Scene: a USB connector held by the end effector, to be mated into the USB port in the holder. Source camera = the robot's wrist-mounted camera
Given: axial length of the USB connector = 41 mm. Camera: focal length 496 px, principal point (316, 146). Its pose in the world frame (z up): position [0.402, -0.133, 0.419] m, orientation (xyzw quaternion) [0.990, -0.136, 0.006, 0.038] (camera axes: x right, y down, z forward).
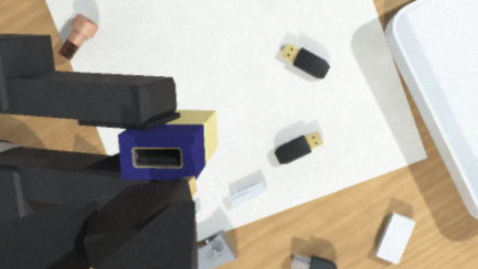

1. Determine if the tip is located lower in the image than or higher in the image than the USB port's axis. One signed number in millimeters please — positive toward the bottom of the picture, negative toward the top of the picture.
8
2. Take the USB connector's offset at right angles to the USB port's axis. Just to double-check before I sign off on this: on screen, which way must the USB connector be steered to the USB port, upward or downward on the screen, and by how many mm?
Upward, 8 mm
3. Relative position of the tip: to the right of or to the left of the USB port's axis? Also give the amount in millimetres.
right, 4 mm
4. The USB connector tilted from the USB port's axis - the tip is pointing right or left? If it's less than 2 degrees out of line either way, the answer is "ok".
ok
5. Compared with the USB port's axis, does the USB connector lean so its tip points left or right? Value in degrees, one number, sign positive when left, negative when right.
-1.2
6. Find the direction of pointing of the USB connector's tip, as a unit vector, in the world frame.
[0.07, 0.13, -0.99]
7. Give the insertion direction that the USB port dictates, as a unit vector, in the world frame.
[0.06, 0.19, -0.98]
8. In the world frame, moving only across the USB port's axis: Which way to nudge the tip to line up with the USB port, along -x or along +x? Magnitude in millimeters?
-x, 2 mm
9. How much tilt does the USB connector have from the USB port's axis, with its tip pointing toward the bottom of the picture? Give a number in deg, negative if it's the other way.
3.0
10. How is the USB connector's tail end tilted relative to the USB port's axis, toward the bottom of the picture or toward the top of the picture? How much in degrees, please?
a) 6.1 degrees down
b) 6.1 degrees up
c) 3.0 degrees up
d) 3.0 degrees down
c
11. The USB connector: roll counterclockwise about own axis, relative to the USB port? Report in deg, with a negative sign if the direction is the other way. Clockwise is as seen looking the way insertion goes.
10.2
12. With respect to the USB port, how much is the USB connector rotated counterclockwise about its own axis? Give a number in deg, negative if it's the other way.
10.2
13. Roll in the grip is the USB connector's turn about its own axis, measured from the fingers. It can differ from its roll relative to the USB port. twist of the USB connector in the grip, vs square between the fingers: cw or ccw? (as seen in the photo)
ccw
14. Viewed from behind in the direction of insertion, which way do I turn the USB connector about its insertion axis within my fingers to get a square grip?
Clockwise
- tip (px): (174, 186)
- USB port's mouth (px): (157, 157)
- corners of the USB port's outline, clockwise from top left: (133, 148), (180, 149), (181, 166), (134, 166)
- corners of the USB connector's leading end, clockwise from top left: (151, 182), (194, 175), (198, 191), (155, 197)
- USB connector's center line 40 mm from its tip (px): (115, 248)
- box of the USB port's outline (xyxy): [133, 148, 181, 166]
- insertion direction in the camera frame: [-0.02, -0.27, 0.96]
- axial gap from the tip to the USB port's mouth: 0 mm
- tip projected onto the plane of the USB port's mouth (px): (175, 186)
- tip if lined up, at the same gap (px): (157, 158)
